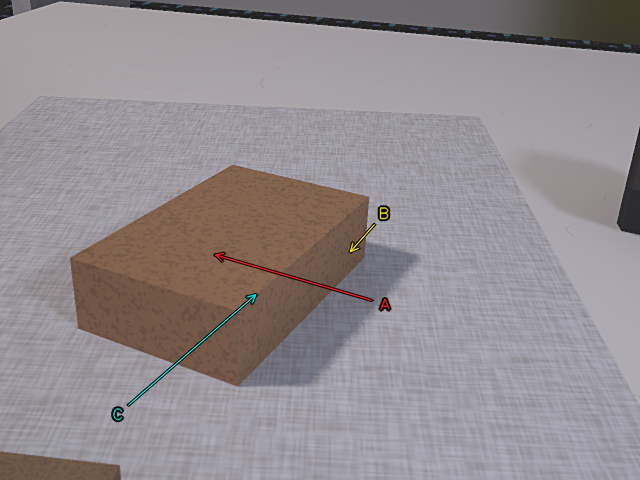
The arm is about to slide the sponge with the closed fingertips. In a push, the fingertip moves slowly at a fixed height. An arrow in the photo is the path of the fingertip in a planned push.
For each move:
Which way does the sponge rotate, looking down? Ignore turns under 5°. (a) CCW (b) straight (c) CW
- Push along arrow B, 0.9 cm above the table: c
